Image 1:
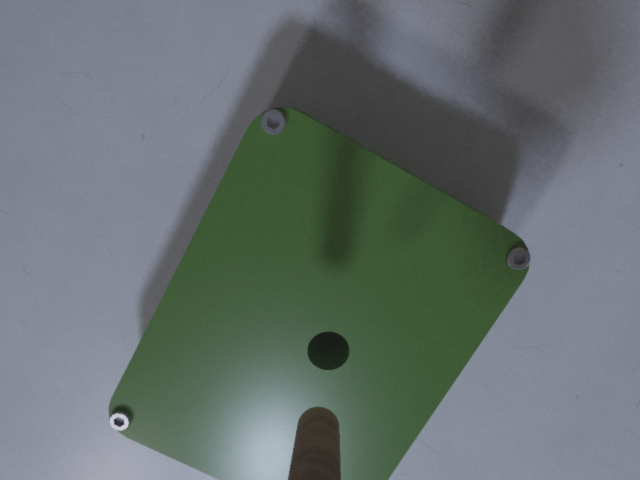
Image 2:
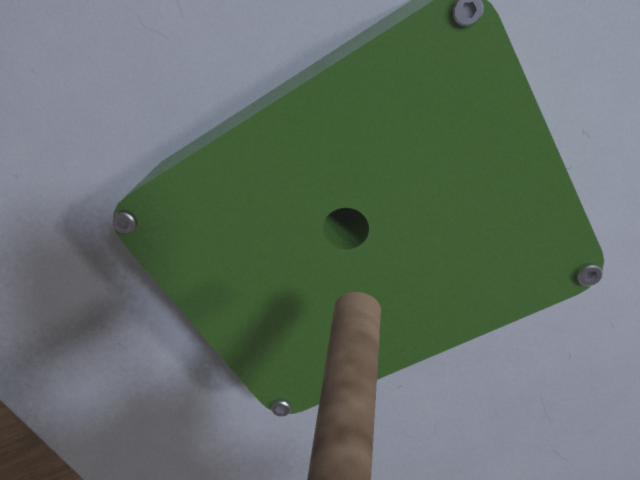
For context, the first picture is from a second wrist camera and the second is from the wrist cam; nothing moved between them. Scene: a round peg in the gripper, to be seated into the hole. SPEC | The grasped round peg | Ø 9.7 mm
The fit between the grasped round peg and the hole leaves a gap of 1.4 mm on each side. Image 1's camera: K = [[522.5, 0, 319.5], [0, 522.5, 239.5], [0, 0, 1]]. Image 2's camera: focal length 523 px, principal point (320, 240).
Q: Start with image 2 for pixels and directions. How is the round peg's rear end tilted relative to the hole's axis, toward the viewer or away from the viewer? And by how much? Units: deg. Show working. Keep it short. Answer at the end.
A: Tip at (358, 304)
30 mm back along its center line: (344, 433)
If it were straight, that would be at (359, 410)
The difference has a component of 25.8 px away from the viewer
At about 4.54 px/mm, that's 25.8 / 4.54 = 5.7 mm
Its rear end leans asin(5.7 / 30) = 11° that way, so its tip points toward the viewer
So: 11 degrees away

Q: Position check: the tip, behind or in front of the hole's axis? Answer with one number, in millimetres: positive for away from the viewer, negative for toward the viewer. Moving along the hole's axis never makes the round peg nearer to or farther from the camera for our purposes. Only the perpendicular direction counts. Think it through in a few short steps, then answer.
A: Image 2: tip at (358, 304), hole at (345, 229)
Image 1: tip at (318, 425), hole at (328, 351)
Let g be the gap along the axis, d the offset away from image 2's camera, and s the offset to the right in image 2
s ≈ 3.1 mm
In image 2 it looks 15.7 mm out along the axis: 0.43 g + 0.9 d - 0.02 s = 15.7
In image 1 it looks 16.6 mm out along the axis: 0.44 g - 0.79 d + 0.42 s = 16.6
Solving: g = 35.6 mm, d = 0.5 mm
So: 0.5

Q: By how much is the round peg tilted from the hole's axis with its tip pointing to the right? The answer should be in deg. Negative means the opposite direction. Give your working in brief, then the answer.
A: Tip at (358, 304)
30 mm back along its center line: (344, 433)
If it were straight, that would be at (359, 410)
The difference has a component of 14.7 px to the left
At about 6.21 px/mm, that's 14.7 / 6.21 = 2.4 mm
Its rear end leans asin(2.4 / 30) = 5° that way, so its tip points to the right
So: 5
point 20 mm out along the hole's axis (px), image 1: (329, 386)
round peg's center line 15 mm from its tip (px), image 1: (316, 454)
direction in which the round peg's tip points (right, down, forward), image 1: [0.03, -0.04, 1.00]
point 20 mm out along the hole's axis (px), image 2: (344, 265)
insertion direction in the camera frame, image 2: [0.06, -0.45, 0.89]
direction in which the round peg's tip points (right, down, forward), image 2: [0.13, -0.61, 0.78]
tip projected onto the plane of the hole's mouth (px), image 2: (357, 230)
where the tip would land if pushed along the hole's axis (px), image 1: (318, 354)
